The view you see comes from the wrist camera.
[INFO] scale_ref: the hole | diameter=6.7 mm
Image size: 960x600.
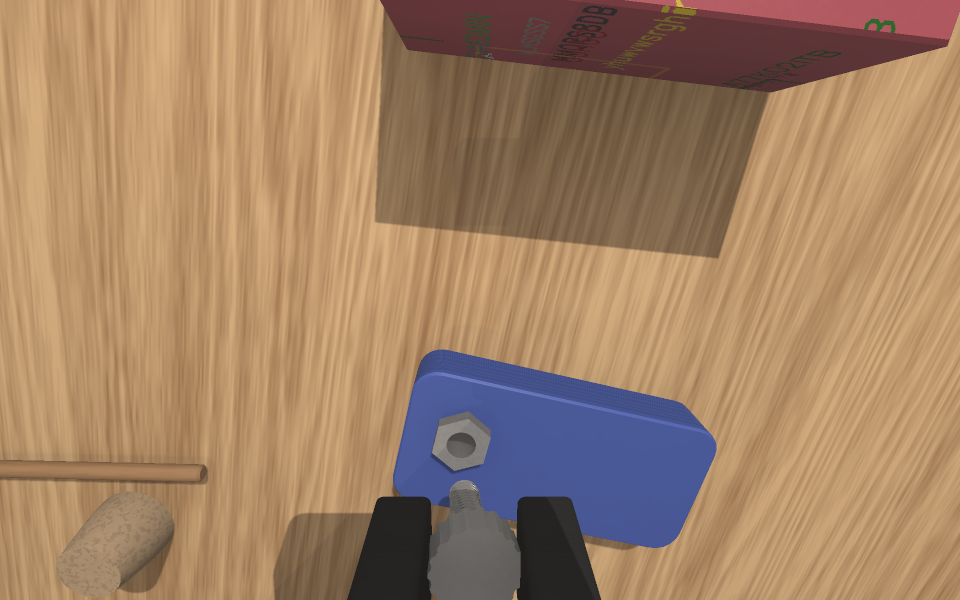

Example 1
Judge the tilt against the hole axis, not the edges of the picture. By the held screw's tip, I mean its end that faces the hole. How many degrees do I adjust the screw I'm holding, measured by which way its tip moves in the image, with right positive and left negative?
6°

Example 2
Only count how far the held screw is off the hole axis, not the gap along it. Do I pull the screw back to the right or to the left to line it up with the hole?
left

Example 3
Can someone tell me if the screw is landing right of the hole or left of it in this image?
It's landing right of it.

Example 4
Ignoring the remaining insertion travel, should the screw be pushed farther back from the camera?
No.

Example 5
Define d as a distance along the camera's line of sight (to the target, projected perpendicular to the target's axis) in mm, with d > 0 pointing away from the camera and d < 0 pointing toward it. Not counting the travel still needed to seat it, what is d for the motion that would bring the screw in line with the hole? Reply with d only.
-1

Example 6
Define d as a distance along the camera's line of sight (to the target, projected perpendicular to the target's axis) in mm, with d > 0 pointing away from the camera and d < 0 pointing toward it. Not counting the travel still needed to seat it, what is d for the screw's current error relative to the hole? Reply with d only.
1

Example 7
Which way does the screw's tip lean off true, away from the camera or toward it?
Away
